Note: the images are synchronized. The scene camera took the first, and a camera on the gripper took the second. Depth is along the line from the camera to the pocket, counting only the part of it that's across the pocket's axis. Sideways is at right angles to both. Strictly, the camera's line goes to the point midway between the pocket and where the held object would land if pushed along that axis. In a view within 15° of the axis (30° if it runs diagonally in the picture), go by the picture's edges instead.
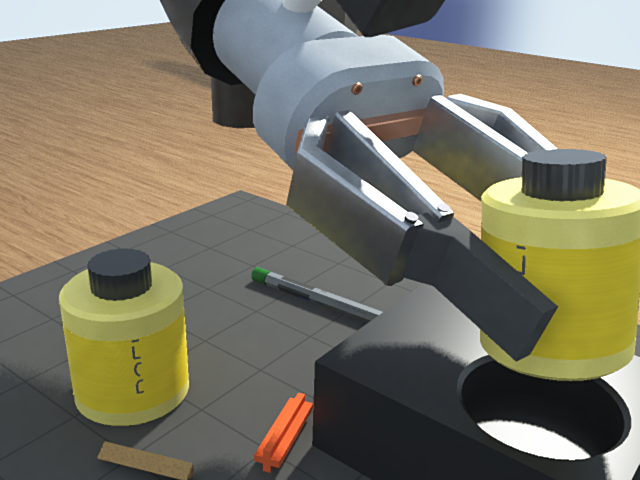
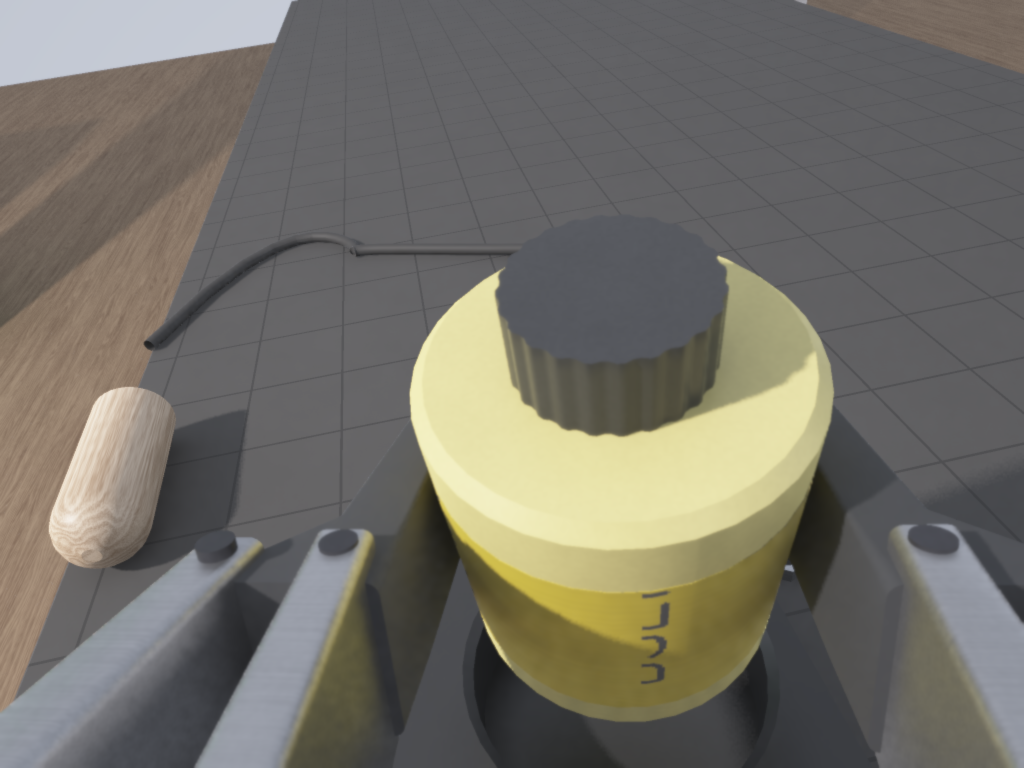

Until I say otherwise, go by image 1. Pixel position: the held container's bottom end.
[554, 346]

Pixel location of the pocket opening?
[541, 399]

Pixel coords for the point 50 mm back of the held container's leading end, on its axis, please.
[560, 214]

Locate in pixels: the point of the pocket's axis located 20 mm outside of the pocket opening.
[550, 355]

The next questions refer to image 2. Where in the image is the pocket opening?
[615, 656]

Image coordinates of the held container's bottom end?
[619, 575]

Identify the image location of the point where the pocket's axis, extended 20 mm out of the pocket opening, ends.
[613, 598]

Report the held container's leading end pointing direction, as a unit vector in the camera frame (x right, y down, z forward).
[0.13, 0.68, 0.73]

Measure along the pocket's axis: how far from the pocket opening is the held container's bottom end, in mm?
25.2 mm

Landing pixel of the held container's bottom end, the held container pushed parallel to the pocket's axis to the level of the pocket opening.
[621, 650]

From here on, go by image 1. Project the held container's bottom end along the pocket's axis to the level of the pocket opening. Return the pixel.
[542, 402]

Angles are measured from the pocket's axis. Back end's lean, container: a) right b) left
b

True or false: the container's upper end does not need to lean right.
false

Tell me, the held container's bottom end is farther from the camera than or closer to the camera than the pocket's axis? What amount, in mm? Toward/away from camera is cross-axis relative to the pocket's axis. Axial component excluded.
closer, 1.9 mm

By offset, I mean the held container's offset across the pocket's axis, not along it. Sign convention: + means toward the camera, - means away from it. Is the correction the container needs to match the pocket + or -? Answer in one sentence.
The correction is -.

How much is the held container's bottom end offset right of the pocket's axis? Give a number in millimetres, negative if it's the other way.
0.6

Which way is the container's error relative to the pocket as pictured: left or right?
Right

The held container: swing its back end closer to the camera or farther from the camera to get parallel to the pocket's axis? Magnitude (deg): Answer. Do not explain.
closer, 5°

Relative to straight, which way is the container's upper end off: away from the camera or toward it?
Its upper end is off away from the camera.

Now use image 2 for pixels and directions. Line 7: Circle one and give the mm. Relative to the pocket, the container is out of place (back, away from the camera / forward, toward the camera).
Back, away from the camera, 1.5 mm

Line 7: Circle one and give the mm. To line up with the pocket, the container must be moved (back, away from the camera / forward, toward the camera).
Forward, toward the camera, 1.5 mm

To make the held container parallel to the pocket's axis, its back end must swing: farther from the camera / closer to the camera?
farther

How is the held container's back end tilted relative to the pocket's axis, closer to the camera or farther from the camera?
closer
